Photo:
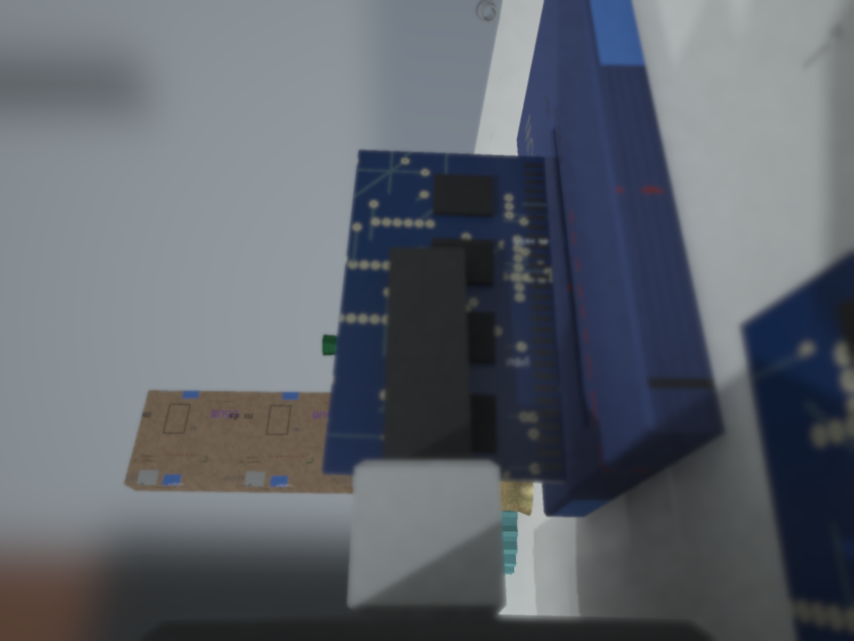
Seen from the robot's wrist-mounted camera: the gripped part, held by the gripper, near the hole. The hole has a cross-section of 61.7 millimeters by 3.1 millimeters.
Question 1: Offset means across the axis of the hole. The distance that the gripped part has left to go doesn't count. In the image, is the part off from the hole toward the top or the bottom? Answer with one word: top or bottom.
bottom
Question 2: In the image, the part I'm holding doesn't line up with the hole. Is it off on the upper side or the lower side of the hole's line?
lower
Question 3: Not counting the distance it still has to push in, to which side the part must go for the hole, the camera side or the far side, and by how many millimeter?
To the far side, 5.9 mm.
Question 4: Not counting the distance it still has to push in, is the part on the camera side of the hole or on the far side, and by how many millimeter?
On the camera side, 5.9 mm.
